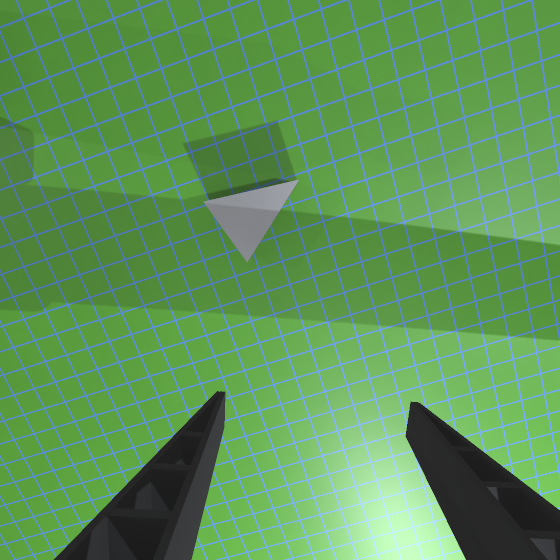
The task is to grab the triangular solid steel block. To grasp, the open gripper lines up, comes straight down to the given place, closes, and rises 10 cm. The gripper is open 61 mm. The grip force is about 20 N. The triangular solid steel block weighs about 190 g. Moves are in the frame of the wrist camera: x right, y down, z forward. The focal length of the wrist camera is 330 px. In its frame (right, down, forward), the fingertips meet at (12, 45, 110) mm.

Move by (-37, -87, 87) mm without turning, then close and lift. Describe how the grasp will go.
The fingers miss it, and close on air.

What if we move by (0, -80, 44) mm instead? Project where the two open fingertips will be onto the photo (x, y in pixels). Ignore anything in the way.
(240, 199) and (371, 206)

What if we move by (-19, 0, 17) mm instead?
(183, 391) and (341, 400)

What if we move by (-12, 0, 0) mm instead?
(189, 409) and (372, 419)

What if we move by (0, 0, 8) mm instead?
(228, 400) and (399, 409)
